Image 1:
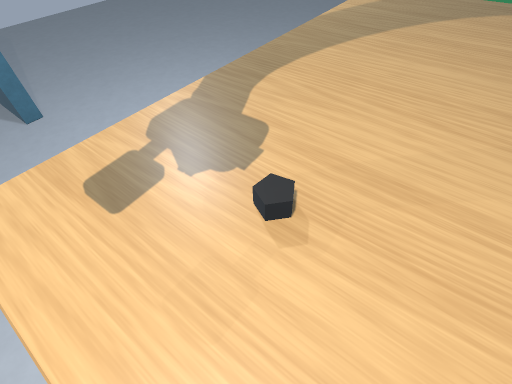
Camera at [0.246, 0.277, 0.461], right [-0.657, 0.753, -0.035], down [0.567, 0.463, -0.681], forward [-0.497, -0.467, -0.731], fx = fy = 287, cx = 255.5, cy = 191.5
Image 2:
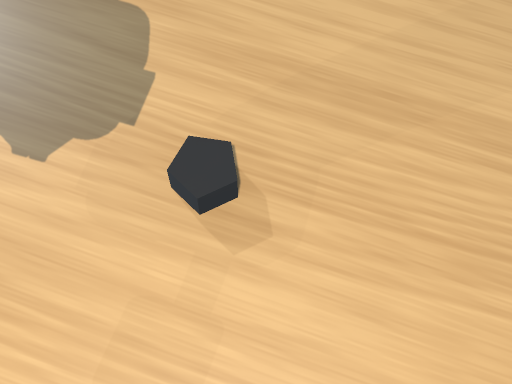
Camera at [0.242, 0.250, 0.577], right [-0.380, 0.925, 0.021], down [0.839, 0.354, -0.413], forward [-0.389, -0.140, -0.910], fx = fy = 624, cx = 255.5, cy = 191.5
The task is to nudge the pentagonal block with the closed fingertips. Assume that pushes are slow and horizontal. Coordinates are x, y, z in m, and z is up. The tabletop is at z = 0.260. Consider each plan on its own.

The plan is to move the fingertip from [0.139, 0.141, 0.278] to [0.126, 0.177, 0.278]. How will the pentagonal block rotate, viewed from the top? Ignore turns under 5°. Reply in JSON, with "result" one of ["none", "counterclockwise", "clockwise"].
{"result": "counterclockwise"}

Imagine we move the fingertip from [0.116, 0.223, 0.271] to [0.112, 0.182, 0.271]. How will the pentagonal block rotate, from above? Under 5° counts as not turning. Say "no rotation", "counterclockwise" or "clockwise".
no rotation

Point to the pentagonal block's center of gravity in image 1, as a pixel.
[274, 197]
